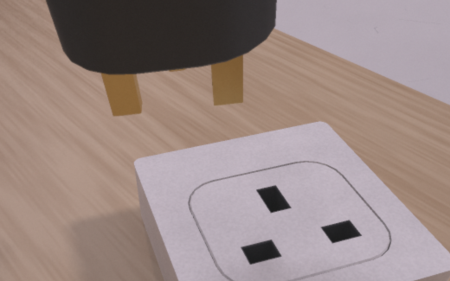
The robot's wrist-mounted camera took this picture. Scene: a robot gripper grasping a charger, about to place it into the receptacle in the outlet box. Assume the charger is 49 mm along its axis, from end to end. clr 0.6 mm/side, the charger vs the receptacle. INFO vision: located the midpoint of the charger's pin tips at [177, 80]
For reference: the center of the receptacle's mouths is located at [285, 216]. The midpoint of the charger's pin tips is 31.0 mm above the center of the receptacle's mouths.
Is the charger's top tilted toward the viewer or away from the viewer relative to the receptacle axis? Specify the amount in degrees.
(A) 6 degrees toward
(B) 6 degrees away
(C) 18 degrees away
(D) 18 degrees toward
A

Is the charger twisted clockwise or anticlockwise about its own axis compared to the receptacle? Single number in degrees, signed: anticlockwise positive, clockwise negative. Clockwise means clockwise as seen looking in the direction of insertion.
-17

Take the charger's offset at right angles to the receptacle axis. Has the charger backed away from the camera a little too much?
Yes

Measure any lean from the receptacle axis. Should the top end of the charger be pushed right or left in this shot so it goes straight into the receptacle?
Right.

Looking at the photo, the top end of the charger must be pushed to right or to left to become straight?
right
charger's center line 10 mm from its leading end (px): [171, 38]
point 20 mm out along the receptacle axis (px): [297, 152]
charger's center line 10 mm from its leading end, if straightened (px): [175, 36]
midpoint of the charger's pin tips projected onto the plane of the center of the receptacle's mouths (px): [181, 185]
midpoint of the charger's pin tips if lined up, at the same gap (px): [306, 109]
